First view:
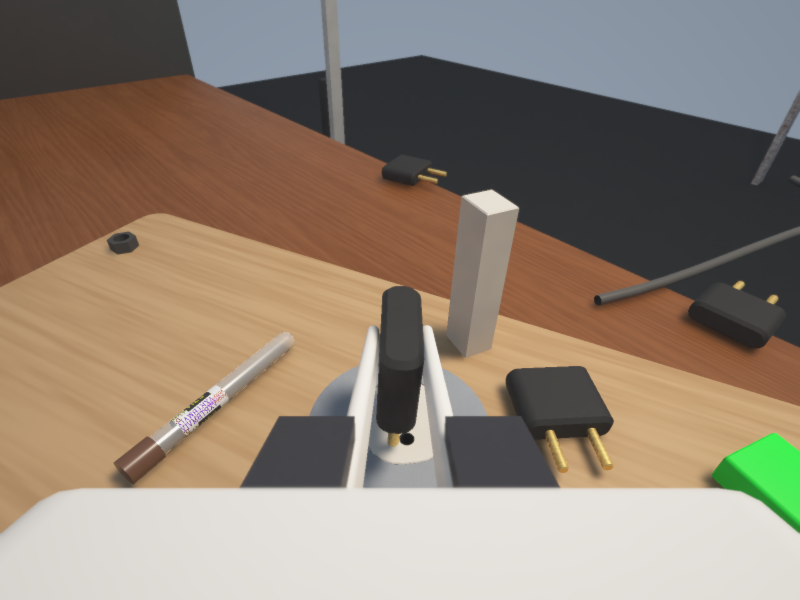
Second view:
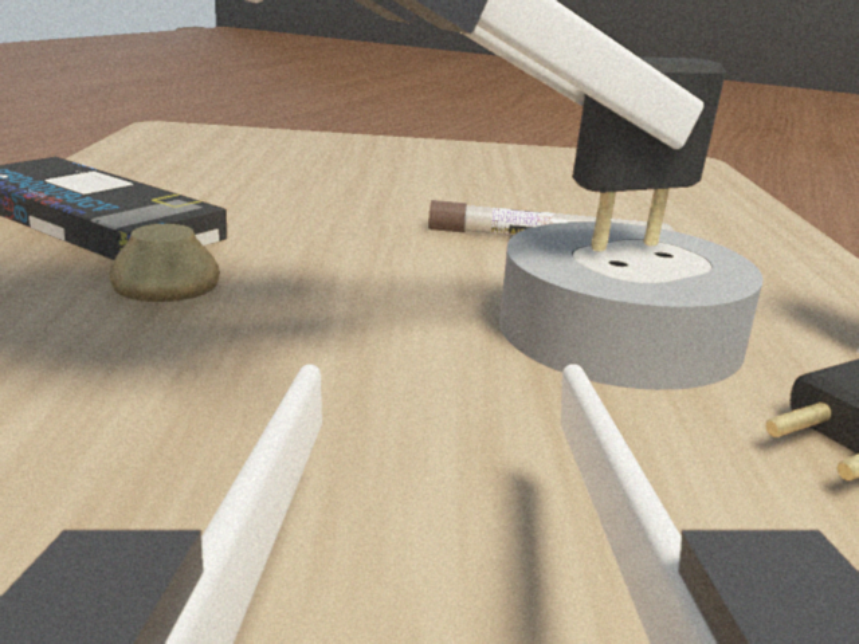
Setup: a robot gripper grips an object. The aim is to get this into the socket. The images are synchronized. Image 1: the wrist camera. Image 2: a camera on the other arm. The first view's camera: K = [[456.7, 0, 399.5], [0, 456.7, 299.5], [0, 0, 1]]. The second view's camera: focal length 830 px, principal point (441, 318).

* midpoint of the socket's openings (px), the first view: (403, 418)
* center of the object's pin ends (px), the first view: (393, 421)
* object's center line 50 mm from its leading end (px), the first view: (401, 326)
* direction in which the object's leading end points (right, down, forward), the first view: [-0.06, 0.79, 0.61]
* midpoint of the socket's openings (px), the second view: (641, 259)
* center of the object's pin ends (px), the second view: (624, 246)
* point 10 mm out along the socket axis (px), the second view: (647, 226)
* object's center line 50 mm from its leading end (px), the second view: (658, 71)
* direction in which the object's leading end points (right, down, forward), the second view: [-0.09, 0.90, 0.43]
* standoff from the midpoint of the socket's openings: 0.28 cm
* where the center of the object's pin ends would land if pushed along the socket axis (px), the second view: (623, 256)
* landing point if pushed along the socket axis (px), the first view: (393, 426)

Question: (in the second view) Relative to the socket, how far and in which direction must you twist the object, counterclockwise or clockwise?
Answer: Twist it 8° counterclockwise.

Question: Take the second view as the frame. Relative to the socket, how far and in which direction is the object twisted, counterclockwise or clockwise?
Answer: It's twisted 8° clockwise.

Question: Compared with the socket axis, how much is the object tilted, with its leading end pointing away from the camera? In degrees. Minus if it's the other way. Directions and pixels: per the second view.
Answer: 2

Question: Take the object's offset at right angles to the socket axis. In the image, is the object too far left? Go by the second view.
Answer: Yes

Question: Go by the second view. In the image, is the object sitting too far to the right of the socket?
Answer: No

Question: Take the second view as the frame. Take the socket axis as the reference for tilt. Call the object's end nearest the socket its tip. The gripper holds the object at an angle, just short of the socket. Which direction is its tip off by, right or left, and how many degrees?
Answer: Left, 2 degrees

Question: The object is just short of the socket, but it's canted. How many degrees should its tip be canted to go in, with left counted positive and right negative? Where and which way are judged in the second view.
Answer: -2°
